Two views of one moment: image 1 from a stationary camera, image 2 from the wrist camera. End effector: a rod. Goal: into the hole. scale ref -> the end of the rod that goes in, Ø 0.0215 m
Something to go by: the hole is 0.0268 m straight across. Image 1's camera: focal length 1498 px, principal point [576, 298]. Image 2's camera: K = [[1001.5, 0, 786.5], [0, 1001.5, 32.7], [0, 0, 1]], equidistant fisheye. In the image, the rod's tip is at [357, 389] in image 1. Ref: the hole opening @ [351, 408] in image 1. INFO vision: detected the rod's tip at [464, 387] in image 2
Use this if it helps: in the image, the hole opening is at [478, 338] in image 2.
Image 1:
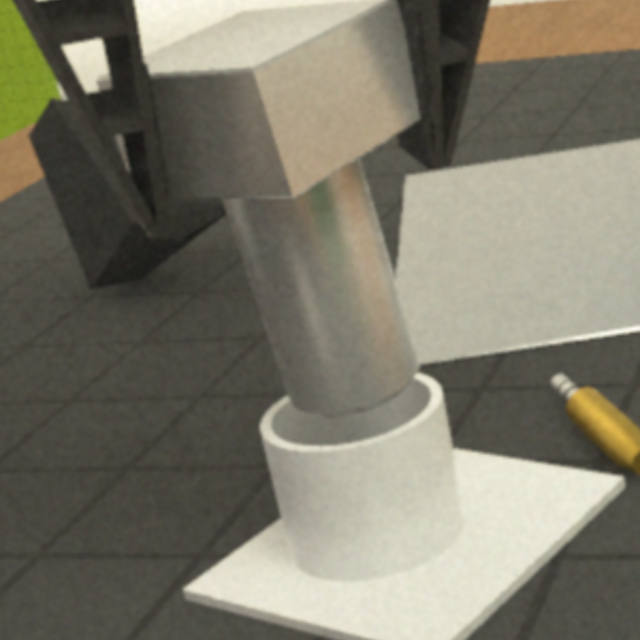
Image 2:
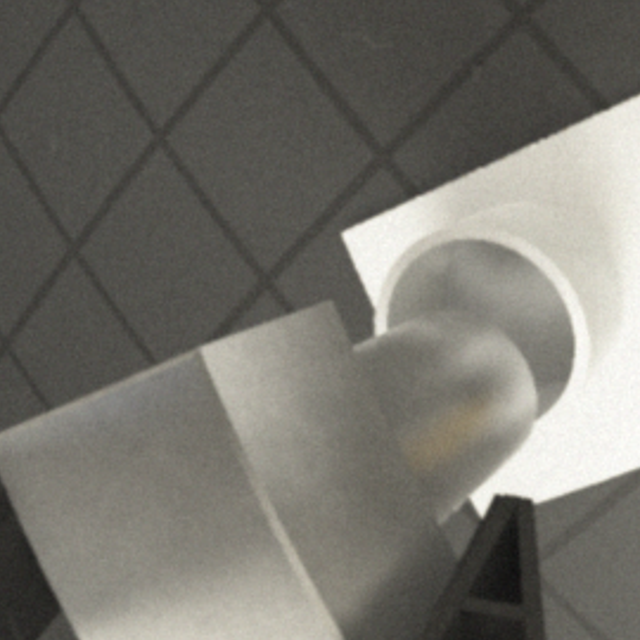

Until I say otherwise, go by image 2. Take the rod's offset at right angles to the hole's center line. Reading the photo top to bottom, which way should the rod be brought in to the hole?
Toward the top
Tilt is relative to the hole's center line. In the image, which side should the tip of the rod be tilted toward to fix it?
Left
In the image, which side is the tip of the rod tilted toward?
Right
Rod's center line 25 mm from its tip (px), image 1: [313, 248]
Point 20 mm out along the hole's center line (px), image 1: [327, 296]
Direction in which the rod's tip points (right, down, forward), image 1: [0.21, 0.89, 0.40]
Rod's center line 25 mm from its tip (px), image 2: [365, 453]
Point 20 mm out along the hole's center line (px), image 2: [420, 382]
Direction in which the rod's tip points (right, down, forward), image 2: [0.13, 0.04, 0.99]
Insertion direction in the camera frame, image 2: [0.04, 0.03, 1.00]
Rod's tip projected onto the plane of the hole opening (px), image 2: [477, 375]
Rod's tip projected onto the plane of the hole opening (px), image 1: [363, 418]
